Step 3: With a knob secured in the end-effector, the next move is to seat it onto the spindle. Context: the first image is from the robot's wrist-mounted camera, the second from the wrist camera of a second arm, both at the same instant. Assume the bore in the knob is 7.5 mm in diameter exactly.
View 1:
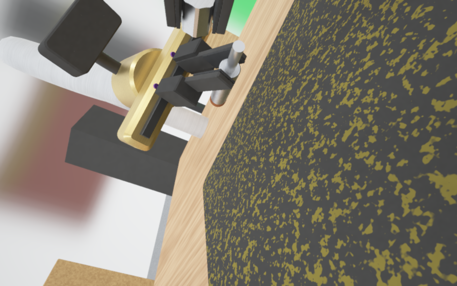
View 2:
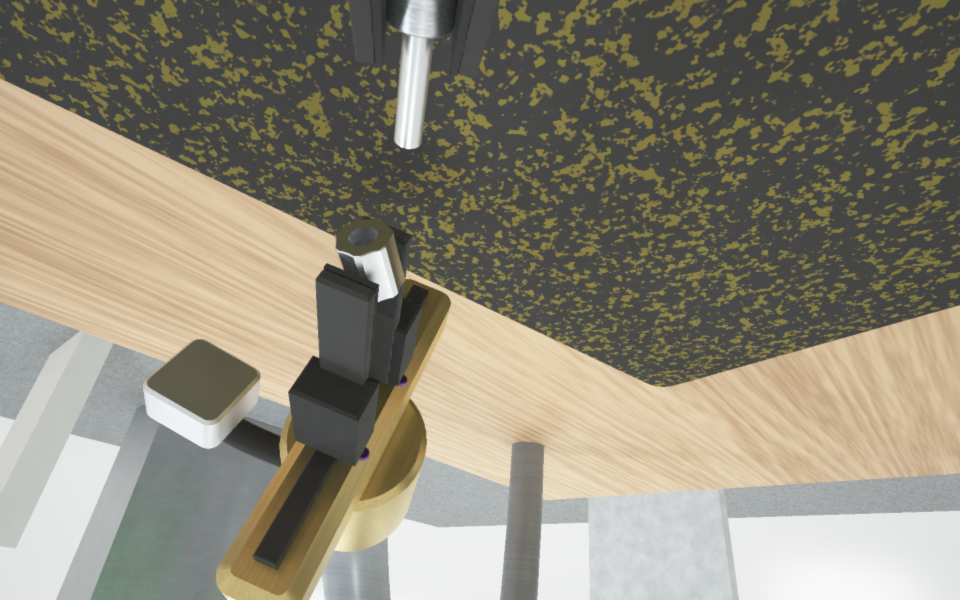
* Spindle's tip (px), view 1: [238, 46]
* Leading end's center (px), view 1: [196, 26]
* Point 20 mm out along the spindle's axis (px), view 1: [246, 26]
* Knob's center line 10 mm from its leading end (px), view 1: [197, 9]
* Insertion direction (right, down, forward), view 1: [-0.14, 0.11, 0.98]
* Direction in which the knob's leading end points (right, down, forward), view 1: [-0.19, 0.37, 0.91]
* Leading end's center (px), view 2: [363, 236]
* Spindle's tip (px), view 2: [407, 140]
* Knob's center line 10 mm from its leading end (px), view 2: [371, 264]
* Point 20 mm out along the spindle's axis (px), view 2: [401, 198]
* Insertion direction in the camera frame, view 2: [0.18, -0.62, -0.76]
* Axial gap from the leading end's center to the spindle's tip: 14.3 mm
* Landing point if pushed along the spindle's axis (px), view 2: [364, 192]
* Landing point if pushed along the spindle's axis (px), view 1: [195, 40]
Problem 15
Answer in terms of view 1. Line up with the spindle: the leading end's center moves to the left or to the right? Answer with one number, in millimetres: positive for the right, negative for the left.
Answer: 24.5
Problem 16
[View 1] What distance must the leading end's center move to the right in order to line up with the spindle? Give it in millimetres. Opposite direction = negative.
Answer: 24.5
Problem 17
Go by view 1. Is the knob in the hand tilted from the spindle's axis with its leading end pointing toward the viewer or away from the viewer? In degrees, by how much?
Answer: 16 degrees toward
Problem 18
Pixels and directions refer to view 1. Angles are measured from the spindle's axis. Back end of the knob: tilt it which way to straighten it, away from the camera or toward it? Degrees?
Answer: Toward the camera, 16°
